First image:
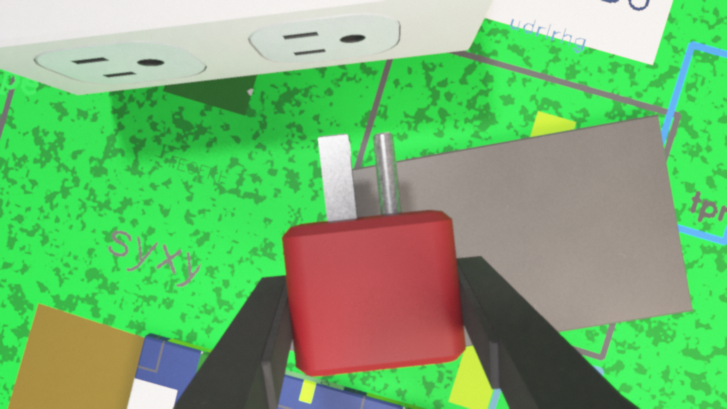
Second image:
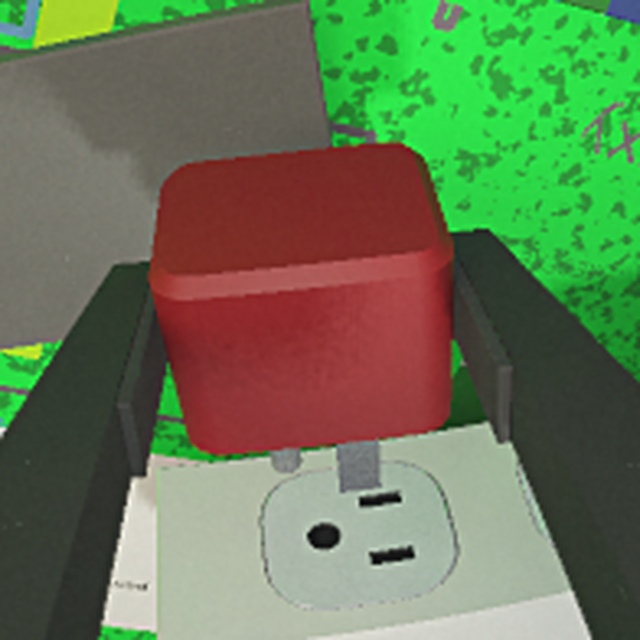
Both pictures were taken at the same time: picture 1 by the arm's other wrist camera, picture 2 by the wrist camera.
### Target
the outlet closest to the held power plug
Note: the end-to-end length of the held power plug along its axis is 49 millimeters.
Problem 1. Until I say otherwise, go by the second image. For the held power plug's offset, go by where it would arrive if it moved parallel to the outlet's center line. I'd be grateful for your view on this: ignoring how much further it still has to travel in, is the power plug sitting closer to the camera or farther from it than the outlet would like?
closer
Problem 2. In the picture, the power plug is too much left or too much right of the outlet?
Too much left
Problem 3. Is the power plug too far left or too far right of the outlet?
left
